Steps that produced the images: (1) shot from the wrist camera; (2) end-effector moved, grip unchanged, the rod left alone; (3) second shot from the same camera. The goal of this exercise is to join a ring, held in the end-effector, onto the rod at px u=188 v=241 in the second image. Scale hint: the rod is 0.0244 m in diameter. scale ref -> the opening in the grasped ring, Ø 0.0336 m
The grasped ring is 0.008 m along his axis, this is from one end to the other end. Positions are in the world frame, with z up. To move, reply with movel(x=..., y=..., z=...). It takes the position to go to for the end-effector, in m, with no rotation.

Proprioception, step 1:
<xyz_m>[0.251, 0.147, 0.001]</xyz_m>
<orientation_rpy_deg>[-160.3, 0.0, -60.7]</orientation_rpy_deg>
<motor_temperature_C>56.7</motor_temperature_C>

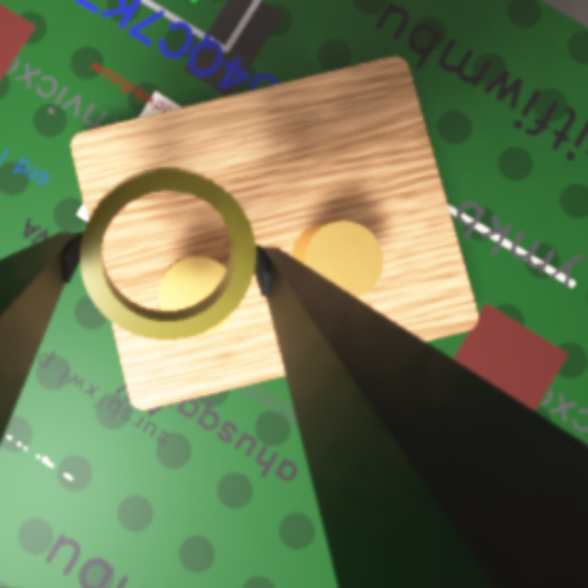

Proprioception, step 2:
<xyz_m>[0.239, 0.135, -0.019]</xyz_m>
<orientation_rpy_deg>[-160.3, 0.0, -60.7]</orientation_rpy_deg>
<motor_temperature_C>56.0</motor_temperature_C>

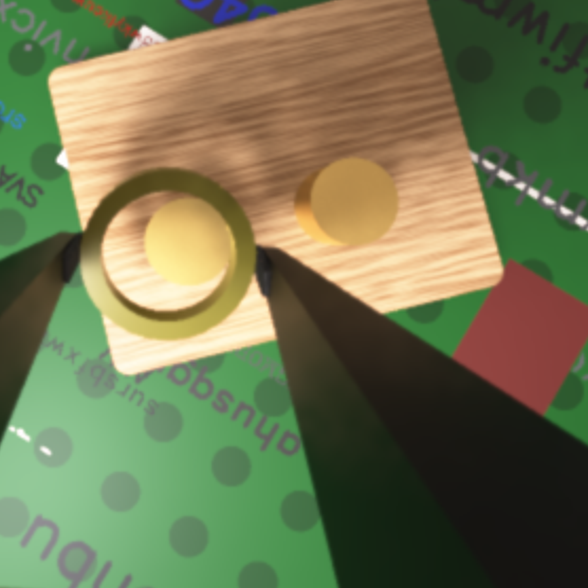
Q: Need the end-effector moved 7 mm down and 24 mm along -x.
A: movel(x=0.215, y=0.135, z=-0.026)

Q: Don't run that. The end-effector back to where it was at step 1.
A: movel(x=0.251, y=0.147, z=0.001)
